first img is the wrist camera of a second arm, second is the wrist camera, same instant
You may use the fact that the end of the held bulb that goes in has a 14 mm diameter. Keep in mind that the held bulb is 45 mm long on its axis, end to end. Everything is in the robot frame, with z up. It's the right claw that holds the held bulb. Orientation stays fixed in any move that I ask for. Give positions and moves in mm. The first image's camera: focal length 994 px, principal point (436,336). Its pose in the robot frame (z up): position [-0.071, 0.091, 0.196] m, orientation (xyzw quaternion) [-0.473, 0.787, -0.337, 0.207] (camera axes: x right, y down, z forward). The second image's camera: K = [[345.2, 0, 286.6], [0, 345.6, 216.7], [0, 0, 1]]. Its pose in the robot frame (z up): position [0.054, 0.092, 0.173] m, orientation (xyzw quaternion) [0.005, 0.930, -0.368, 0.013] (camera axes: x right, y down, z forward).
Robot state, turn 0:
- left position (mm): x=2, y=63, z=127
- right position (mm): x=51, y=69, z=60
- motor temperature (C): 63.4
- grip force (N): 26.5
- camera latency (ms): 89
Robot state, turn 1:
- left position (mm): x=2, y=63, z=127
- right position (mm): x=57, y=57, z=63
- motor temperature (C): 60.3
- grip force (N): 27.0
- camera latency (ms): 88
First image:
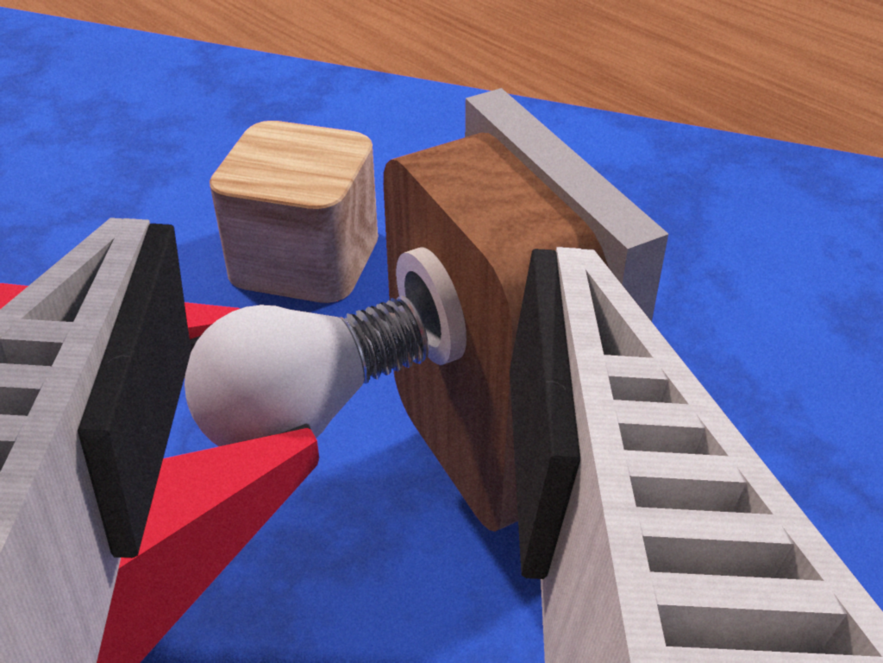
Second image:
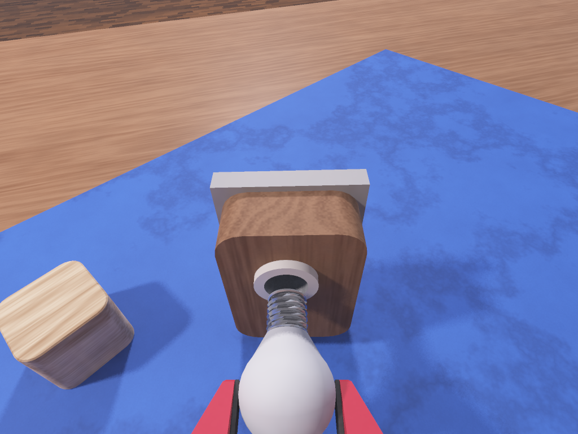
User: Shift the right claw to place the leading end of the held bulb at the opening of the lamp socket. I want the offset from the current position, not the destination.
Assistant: x=0, y=-2, z=4

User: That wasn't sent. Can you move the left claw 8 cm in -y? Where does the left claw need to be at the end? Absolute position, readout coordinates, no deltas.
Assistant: x=2, y=-17, z=127

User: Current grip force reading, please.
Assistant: 27.0 N
